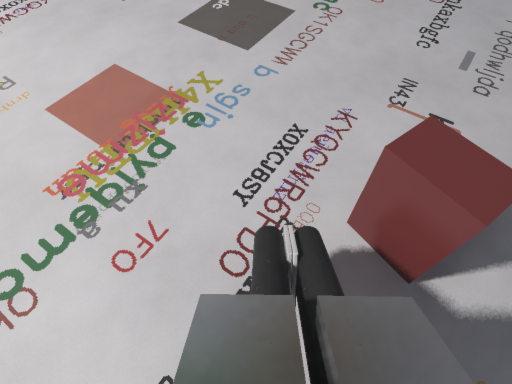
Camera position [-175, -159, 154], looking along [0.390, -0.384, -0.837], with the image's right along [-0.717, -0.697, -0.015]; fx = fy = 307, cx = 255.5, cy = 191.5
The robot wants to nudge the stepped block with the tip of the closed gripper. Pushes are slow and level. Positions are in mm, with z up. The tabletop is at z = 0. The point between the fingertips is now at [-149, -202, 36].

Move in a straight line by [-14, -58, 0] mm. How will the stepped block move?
It slides, and turns clockwise by about 20° (seen from above).

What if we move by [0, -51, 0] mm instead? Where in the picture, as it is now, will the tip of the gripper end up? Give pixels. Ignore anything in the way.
[358, 176]

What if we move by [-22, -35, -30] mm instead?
[360, 255]
